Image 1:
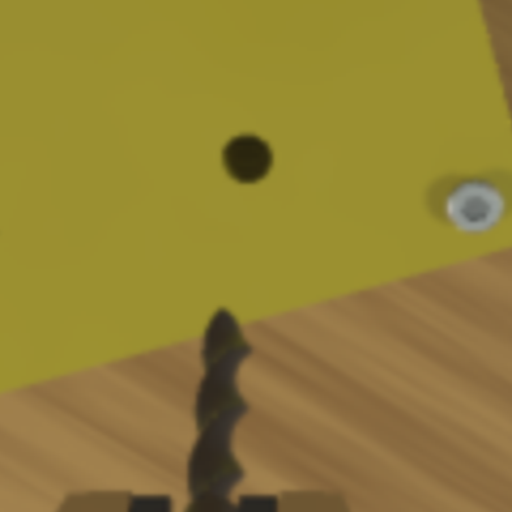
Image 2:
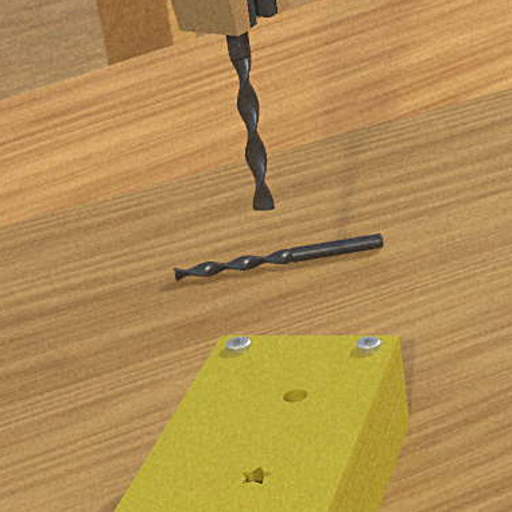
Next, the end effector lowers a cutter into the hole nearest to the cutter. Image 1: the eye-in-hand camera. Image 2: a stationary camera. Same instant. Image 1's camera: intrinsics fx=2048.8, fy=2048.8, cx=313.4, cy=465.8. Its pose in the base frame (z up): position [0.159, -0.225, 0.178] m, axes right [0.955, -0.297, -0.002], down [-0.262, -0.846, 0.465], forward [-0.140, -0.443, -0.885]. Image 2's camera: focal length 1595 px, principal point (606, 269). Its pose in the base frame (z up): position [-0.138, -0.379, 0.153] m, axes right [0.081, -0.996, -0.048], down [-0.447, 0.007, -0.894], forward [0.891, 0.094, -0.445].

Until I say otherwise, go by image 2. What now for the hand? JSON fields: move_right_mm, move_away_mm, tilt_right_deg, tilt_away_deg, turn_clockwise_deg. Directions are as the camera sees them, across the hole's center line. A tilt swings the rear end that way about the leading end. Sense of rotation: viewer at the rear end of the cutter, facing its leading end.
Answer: {"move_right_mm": 0.4, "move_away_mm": -0.1, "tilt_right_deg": 0, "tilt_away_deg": 0, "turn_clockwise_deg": 0}
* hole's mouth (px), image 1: (247, 158)
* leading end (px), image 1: (229, 329)
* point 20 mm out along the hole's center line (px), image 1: (240, 234)
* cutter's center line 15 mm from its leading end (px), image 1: (221, 414)
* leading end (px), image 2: (264, 209)
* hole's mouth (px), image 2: (295, 395)
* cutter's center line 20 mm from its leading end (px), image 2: (248, 110)
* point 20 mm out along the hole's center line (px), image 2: (281, 308)
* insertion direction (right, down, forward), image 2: [0.05, 0.89, 0.44]
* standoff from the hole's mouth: 41.5 mm
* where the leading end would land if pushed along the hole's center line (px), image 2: (293, 395)
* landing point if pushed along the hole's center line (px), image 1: (246, 155)
